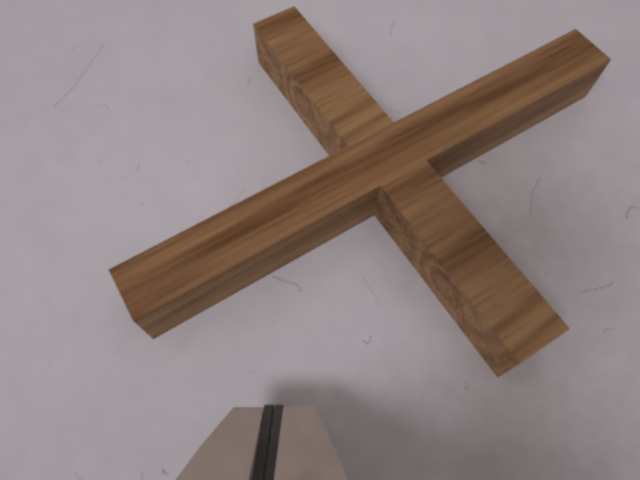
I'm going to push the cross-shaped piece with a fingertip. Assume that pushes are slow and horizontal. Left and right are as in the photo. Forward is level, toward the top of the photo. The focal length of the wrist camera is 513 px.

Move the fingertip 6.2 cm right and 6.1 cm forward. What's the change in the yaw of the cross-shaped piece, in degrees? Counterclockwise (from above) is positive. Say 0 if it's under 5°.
25
